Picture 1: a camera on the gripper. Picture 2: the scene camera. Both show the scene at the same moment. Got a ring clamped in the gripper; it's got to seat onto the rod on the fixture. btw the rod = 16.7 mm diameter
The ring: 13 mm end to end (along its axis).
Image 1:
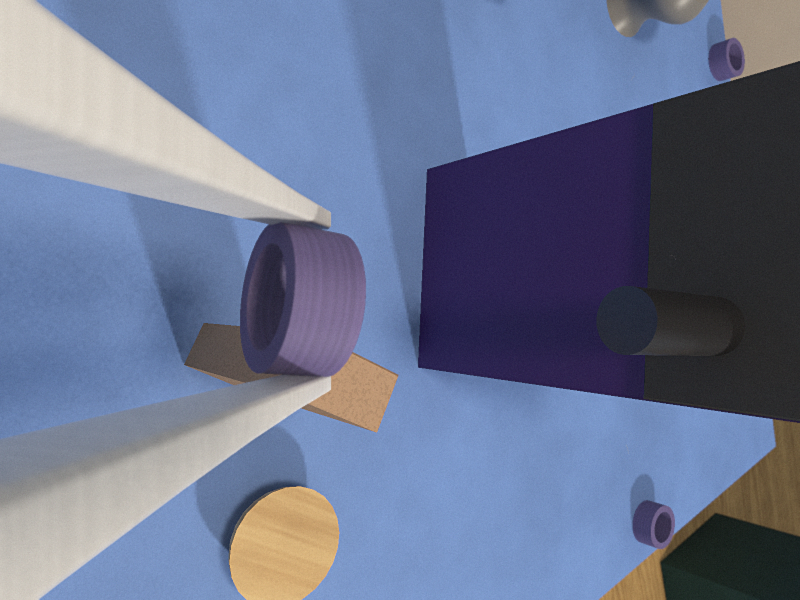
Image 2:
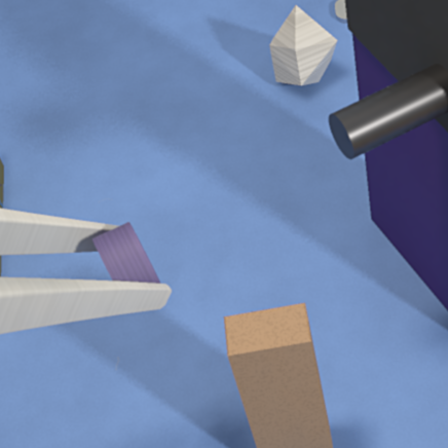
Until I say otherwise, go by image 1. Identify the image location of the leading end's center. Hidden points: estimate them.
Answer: [331, 305]
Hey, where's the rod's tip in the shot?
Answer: [625, 320]
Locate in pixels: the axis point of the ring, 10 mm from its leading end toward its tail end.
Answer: [280, 298]
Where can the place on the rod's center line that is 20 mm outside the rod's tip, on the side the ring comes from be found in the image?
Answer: [571, 316]
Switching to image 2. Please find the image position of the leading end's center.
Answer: [148, 258]
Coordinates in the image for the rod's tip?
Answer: [341, 136]
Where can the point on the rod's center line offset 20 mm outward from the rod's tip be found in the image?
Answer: [288, 162]
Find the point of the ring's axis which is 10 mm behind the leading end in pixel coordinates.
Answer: [119, 272]
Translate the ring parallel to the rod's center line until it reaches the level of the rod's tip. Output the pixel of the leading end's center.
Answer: [344, 161]
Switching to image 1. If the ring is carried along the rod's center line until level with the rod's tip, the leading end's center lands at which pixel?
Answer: [585, 321]
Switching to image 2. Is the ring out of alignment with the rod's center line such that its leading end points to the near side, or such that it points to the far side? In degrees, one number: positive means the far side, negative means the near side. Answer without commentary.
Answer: -4.8
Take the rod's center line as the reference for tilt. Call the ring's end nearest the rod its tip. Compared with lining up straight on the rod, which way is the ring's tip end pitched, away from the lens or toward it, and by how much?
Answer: Toward the lens, 4.8°
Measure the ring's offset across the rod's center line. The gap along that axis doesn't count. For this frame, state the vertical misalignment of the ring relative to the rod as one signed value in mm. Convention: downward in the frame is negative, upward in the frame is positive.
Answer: -8 mm
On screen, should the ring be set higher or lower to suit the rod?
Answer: higher
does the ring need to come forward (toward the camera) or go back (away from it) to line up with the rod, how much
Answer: forward, 8 mm
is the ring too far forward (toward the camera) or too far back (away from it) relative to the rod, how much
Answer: too far back, 8 mm
